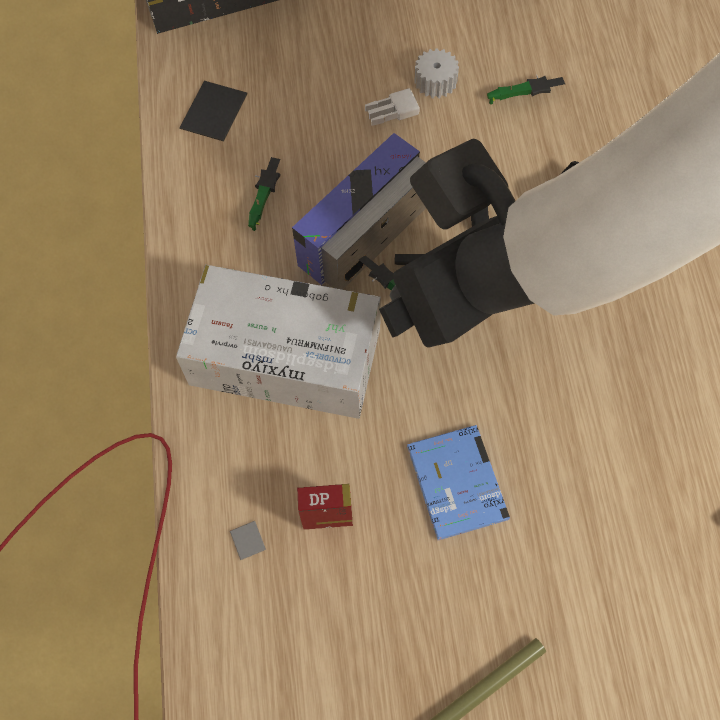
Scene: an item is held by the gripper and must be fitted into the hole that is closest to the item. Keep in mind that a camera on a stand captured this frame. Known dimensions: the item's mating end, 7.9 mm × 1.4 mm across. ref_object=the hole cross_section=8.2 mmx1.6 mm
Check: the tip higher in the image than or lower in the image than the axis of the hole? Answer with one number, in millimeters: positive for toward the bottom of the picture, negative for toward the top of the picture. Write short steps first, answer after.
Tip at x=361, y=258, hole at x=354, y=252
Gap along the axis ≈ 6.9 mm
Pushed straight in, it lands at x=354, y=252
Its miss has a component of 0.0 px toward the top of the picture
Scale that way ≈ 1.37 px/mm
Offset = 0.0 / 1.37 = 0.0 mm
=> 0.0
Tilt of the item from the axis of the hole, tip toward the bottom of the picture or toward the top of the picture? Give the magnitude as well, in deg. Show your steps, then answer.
Tip at x=361, y=258
30 mm back along its center line: x=392, y=282
If it were straight, that would be at x=392, y=282
The difference has a component of 0.3 px toward the bottom of the picture
At about 1.4 px/mm, that's 0.3 / 1.4 = 0.2 mm
Its tail end leans asin(0.2 / 30) = 0° that way
=> 0 degrees
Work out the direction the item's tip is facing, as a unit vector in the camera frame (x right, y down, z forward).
[-0.74, -0.62, 0.28]
